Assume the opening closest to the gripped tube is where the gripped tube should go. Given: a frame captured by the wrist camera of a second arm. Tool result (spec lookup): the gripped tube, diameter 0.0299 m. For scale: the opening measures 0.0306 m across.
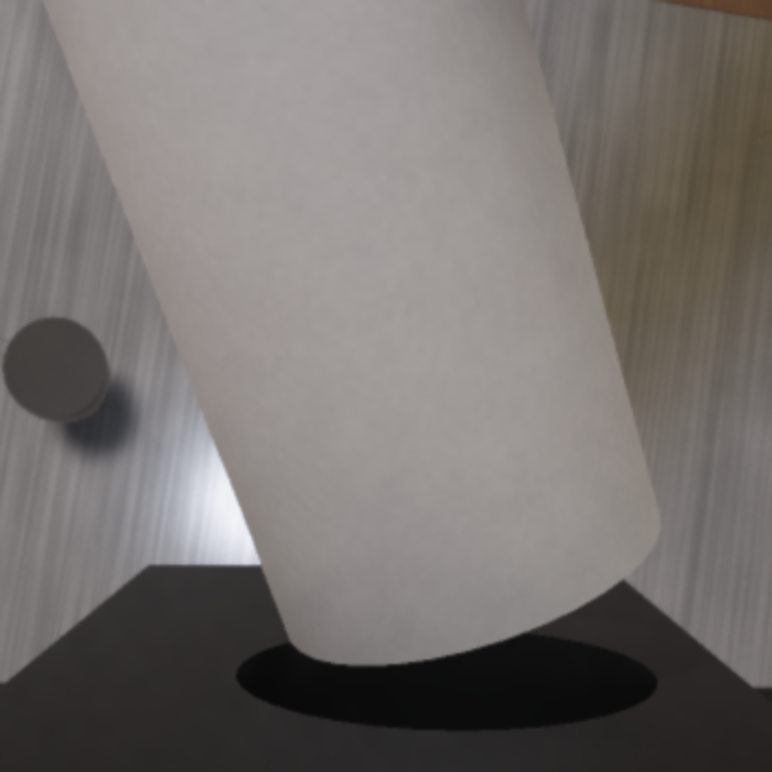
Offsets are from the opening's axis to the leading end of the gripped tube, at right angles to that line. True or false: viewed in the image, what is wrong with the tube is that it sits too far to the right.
True

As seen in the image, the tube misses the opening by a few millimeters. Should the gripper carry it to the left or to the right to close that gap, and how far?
To the left, 1.7 mm

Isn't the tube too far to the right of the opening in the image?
Yes

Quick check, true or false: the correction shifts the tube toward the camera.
True

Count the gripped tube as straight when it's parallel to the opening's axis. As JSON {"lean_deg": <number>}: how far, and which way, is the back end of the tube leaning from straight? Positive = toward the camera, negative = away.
{"lean_deg": 13}

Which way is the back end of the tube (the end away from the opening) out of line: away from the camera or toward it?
Toward it

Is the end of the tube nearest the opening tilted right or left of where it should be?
right
